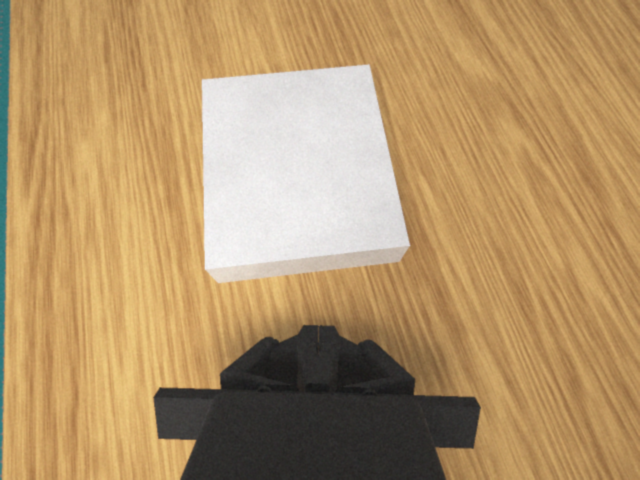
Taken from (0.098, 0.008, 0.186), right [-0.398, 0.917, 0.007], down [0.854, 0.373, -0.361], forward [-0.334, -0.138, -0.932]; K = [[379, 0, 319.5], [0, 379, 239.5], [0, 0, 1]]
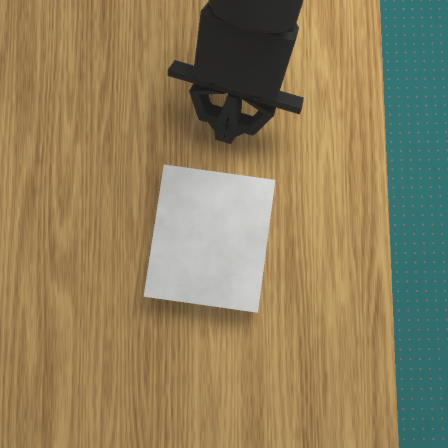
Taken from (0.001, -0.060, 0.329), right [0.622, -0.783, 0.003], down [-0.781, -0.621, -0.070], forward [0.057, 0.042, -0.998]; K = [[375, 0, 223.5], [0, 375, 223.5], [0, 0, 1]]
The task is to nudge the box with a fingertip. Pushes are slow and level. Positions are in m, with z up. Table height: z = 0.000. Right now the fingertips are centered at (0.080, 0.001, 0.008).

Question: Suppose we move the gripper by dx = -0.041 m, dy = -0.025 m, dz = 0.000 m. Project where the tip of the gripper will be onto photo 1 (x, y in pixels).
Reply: (305, 243)

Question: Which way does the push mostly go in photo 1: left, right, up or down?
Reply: up

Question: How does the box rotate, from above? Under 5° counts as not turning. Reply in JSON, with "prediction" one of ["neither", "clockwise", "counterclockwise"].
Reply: {"prediction": "neither"}

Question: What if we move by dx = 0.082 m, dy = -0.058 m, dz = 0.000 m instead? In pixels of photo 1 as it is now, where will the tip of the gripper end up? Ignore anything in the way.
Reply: (106, 474)
